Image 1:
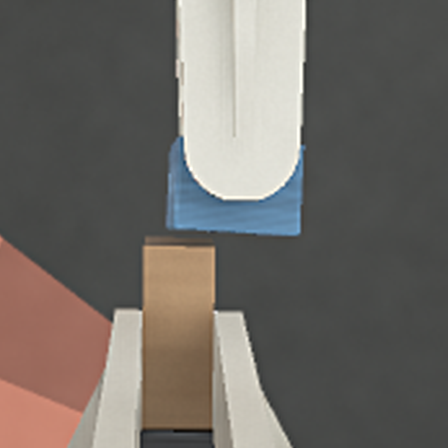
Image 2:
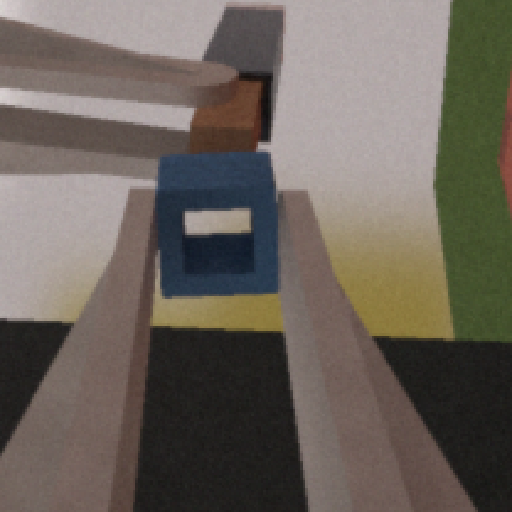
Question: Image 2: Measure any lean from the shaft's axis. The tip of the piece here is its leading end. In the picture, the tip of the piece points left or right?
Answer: left

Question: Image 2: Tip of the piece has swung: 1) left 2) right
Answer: 1

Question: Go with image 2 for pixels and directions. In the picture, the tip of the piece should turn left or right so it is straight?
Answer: right

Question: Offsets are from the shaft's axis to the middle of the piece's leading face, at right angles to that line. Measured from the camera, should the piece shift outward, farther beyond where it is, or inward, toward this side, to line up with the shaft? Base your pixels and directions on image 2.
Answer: Inward

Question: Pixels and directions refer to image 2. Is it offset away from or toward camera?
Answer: Away

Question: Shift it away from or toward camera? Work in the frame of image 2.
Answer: Toward

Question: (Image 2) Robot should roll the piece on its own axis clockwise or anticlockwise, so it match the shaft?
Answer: clockwise

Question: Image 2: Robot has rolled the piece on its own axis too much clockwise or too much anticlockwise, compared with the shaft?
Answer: anticlockwise

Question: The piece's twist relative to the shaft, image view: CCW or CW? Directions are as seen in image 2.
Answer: CCW

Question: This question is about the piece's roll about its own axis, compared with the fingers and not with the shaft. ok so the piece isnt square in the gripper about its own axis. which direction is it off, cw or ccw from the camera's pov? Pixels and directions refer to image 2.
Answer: ccw

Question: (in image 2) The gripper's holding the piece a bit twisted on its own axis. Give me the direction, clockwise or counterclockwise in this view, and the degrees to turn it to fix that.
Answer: Clockwise, 3.5°

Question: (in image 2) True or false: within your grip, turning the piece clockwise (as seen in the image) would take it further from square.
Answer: False
